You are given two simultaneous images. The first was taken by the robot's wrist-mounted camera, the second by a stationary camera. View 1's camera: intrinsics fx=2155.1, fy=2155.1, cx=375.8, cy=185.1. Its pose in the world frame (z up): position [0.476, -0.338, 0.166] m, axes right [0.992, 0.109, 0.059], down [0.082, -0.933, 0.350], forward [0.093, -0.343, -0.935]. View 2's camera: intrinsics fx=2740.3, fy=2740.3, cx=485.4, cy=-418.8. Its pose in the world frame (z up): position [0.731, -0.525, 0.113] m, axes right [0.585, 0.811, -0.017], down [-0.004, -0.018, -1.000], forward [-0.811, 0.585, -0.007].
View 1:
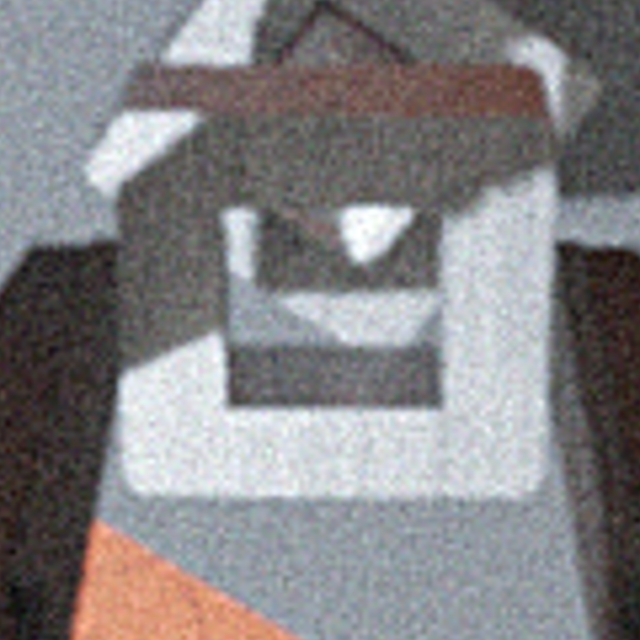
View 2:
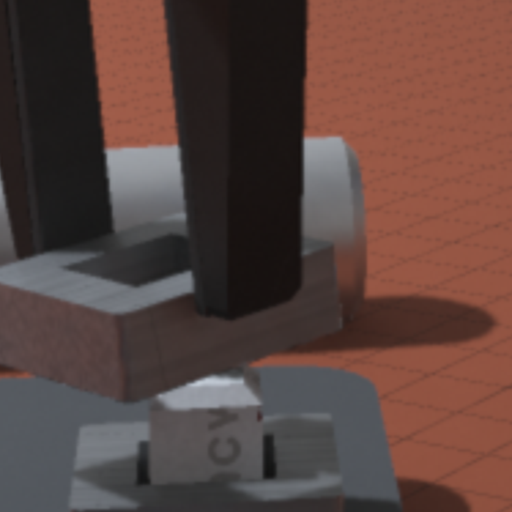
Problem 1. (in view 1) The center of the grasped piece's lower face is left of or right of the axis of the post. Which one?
Left

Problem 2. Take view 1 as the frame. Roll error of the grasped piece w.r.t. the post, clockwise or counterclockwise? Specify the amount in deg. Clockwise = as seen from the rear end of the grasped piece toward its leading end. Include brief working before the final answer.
Across its leading end, its midline runs from [131, 249] to [536, 250]
Matched to the post, that would run from [166, 141] to [495, 353]
So it's rolled about 36° counterclockwise
So: Counterclockwise, 36°

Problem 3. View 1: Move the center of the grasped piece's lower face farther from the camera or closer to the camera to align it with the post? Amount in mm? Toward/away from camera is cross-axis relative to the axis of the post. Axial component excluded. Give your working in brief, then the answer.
View 1: leading end at [334, 250], post at [350, 172]
View 2: leading end at [164, 344], post at [205, 373]
Let g be the gap along the axis, d the offset away from view 1's camera, and s the offset to the right in view 1
s ≈ -1.7 mm
In view 1 it looks 4.9 mm out along the axis: 0.35 g + 0.94 d + 0.02 s = 4.9
In view 2 it looks 3.0 mm out along the axis: 0.96 g - 0.19 d - 0.21 s = 3.0
Solving: g = 3.5 mm, d = 3.9 mm
So: Closer, 3.9 mm

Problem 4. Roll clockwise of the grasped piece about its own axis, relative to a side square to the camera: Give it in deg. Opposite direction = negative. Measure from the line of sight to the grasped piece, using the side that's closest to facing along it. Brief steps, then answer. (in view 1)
Across its leading end, its midline runs from [131, 249] to [536, 250]
Square to the camera, that would run from [131, 249] to [536, 250]
So it's rolled about 0°
So: 0

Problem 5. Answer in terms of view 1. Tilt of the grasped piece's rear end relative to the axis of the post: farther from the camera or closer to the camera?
Farther
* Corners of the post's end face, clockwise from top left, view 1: [337, 95], [431, 158], [363, 246], [269, 185]
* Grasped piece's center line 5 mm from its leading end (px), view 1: [334, 285]
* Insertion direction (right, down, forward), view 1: [-0.06, -0.35, 0.93]
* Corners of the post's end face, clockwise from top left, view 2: [167, 364], [242, 361], [243, 383], [166, 387]
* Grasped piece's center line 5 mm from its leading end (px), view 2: [158, 296]
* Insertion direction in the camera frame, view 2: [0.02, 1.00, 0.01]
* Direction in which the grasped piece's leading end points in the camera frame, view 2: [0.10, 0.99, 0.03]
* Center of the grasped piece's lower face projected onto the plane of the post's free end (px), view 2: [164, 379]
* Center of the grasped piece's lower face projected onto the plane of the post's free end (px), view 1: [332, 230]

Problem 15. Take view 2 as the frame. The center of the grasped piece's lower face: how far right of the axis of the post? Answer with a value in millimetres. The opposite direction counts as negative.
-4.1

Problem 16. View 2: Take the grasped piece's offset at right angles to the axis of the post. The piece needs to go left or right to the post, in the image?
Right

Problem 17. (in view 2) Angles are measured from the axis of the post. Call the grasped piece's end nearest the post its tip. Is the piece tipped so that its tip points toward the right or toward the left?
Its tip points toward the right.
